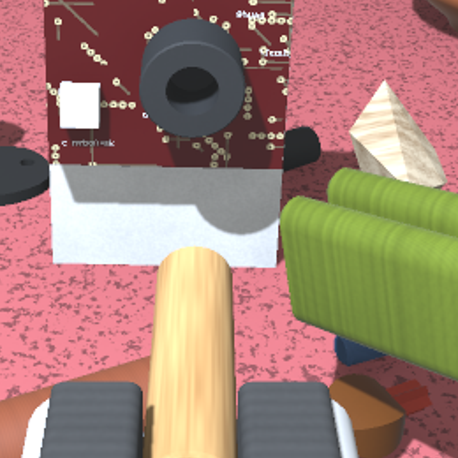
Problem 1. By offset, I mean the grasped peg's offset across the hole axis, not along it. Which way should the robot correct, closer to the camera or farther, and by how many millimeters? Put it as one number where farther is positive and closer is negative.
+4.2 mm
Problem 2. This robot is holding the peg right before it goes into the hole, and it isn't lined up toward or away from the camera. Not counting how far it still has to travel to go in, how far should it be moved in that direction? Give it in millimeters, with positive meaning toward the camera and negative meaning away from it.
-4.2 mm
